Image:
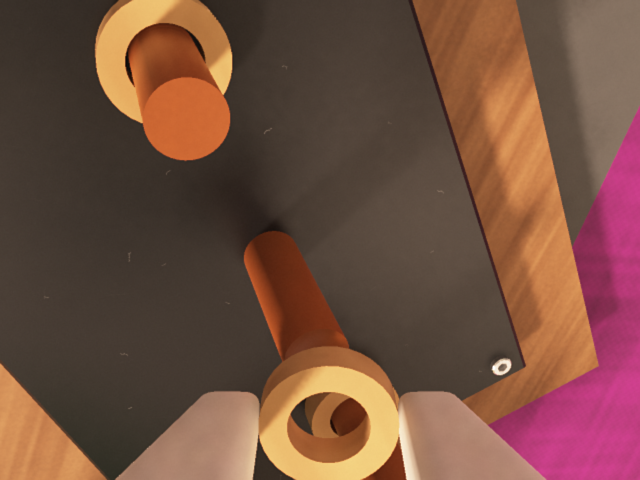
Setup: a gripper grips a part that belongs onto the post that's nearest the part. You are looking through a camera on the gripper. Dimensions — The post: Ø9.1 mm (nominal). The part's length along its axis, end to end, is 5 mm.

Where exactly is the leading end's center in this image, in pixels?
(328, 404)
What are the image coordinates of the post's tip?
(317, 356)
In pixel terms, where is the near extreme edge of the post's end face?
(306, 332)
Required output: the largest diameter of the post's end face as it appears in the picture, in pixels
68 px
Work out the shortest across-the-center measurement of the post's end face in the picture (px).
51 px
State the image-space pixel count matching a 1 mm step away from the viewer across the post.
5.6
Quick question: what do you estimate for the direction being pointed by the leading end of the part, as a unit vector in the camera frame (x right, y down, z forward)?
[0.00, -0.34, 0.94]
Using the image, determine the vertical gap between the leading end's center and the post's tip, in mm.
5 mm
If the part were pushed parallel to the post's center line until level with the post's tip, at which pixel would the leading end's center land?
(318, 381)
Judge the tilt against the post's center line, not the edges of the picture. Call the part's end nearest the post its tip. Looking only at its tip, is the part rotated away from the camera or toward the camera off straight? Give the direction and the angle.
Away from the camera, 14°
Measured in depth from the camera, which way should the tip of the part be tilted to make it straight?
Toward the camera
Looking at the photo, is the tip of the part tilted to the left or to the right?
To the right.
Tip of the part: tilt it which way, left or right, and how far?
12° to the left
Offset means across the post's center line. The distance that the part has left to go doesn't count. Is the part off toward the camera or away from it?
away
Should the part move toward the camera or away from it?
toward
